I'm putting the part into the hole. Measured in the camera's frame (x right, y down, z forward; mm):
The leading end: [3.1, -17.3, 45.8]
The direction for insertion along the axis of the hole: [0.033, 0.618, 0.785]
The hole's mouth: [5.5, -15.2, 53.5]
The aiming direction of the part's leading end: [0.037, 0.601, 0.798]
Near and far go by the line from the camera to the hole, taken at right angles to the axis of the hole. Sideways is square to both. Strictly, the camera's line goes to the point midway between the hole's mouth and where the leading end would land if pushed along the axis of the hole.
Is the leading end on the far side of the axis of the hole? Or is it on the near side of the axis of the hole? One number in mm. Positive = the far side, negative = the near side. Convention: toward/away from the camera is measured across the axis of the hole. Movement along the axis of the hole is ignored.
-3.2
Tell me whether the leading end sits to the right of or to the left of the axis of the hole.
Left
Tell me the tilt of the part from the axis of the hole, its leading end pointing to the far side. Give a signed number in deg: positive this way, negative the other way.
1
